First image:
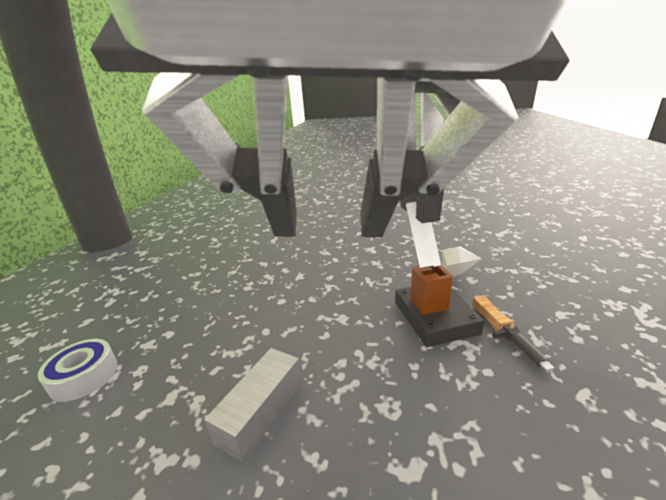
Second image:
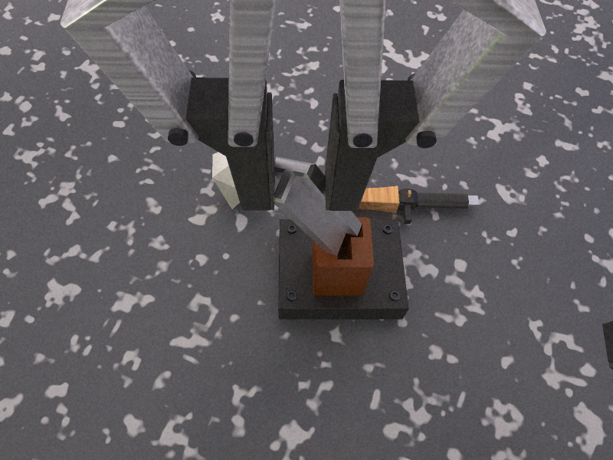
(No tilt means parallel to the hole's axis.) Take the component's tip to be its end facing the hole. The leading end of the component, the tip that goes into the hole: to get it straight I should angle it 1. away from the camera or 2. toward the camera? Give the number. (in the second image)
2
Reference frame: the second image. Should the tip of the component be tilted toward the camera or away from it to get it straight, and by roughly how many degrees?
Toward the camera, 11°
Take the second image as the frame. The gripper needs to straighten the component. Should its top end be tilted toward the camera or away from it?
away
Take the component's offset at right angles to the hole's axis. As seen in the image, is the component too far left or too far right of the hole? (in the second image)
Too far left
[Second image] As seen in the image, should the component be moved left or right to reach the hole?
Right
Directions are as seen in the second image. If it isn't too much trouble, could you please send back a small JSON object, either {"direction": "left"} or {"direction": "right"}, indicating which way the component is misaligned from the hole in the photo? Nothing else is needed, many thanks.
{"direction": "left"}
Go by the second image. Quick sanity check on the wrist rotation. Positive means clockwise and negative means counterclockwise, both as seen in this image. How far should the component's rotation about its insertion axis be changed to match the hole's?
-25°
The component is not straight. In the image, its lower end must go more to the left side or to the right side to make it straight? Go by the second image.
left
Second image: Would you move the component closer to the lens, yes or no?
No
